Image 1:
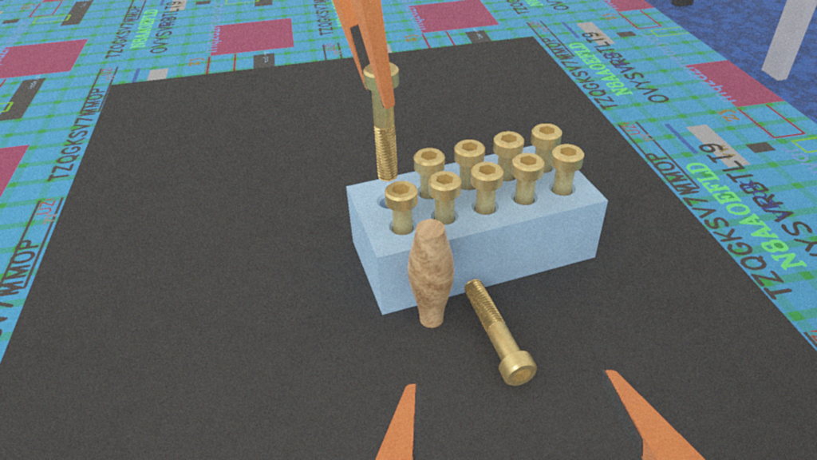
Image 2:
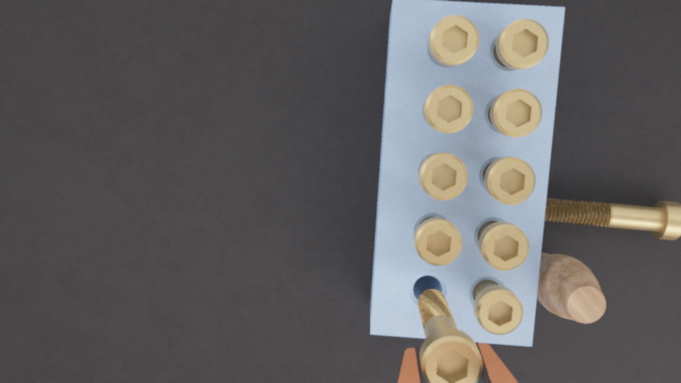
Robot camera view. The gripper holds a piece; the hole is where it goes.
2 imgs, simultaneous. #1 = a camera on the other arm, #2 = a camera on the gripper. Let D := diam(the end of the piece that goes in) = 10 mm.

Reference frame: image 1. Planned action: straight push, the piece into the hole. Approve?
Yes. It's lined up and straight, so guide it straight in.
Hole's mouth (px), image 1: [389, 200]
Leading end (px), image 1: [387, 176]
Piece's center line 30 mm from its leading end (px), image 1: [384, 123]
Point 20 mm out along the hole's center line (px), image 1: [387, 168]
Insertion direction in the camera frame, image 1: [0.03, 0.76, 0.65]
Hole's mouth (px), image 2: [427, 290]
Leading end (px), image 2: [431, 302]
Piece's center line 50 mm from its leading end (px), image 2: [448, 355]
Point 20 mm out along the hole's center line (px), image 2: [433, 306]
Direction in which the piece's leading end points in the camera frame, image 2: [0.05, -0.11, 0.99]
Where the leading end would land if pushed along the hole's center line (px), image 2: [427, 290]
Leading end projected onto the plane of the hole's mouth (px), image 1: [389, 200]
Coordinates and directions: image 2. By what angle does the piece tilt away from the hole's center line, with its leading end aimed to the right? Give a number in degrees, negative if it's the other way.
0
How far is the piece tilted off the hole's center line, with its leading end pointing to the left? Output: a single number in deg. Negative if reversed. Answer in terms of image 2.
0
